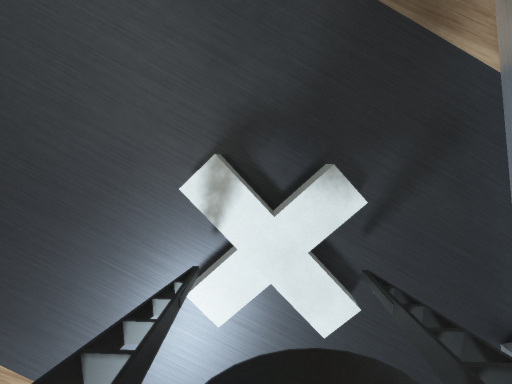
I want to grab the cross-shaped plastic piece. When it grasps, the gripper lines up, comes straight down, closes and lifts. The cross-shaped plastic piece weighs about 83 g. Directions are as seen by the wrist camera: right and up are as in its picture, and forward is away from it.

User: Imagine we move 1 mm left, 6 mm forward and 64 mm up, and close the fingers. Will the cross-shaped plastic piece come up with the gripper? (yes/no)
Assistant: no

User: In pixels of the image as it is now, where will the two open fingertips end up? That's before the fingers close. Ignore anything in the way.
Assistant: [200, 158] and [355, 159]

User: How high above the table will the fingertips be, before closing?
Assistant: 6 mm

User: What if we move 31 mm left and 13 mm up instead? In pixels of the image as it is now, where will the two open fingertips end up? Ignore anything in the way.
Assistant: [144, 246] and [305, 249]

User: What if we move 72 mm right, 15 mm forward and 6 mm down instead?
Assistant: [319, 271] and [466, 274]
